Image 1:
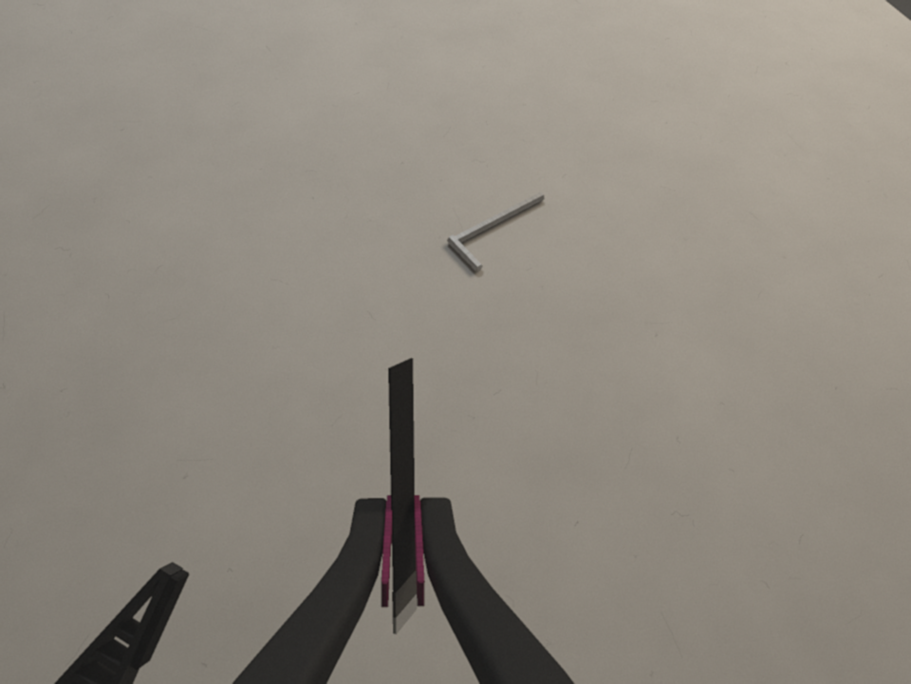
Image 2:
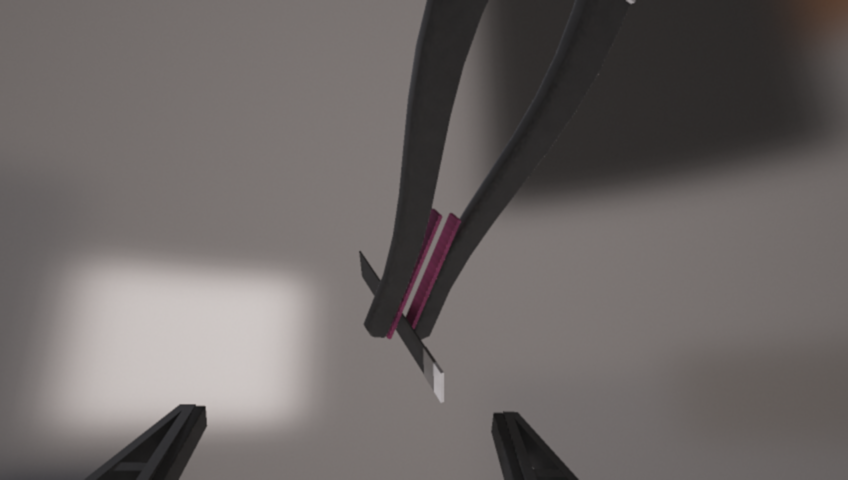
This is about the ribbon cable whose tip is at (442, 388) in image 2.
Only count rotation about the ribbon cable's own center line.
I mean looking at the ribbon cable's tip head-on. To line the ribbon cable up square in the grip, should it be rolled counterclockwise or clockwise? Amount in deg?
clockwise, 27°

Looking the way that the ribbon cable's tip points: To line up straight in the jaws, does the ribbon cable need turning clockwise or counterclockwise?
counterclockwise

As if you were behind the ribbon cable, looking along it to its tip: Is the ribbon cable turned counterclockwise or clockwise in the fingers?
clockwise

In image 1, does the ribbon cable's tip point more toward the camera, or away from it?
away
